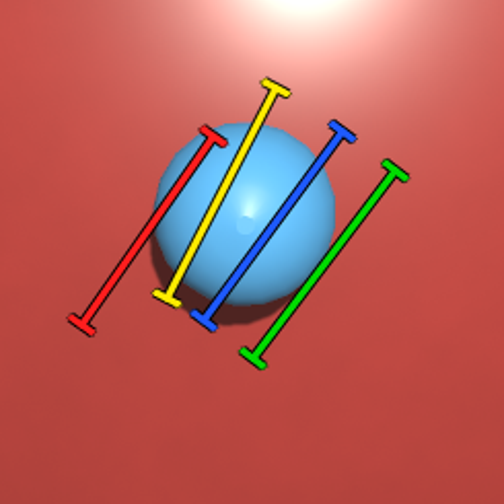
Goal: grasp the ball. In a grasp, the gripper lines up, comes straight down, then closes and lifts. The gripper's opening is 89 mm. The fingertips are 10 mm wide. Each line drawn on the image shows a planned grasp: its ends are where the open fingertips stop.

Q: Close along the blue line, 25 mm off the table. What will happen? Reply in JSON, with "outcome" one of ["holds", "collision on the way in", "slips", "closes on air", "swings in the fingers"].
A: {"outcome": "holds"}
